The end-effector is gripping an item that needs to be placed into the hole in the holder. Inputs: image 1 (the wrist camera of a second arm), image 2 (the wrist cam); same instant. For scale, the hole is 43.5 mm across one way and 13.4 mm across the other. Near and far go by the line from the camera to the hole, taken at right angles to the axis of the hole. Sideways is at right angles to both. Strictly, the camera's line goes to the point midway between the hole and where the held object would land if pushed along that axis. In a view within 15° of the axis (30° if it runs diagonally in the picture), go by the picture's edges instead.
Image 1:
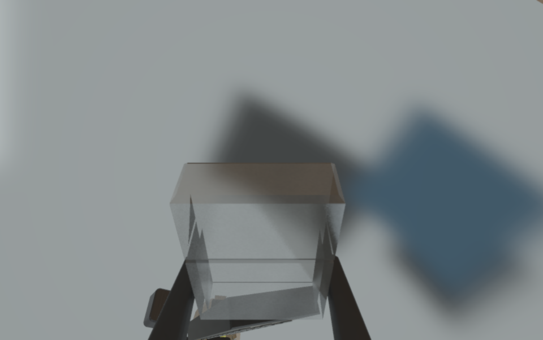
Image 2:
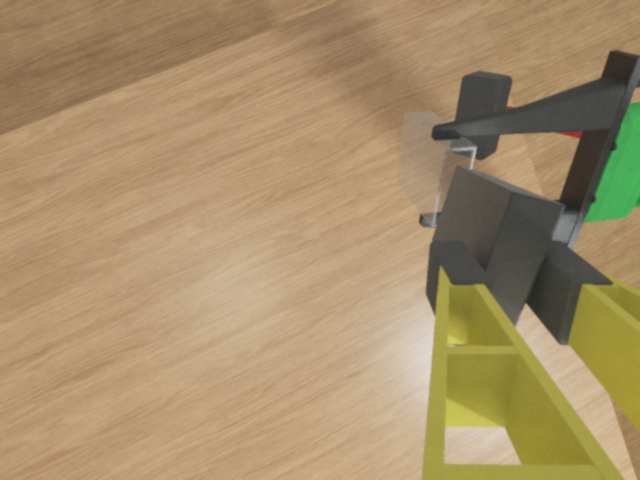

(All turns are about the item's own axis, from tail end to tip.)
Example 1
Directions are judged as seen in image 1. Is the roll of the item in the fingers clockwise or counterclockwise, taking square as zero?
counterclockwise
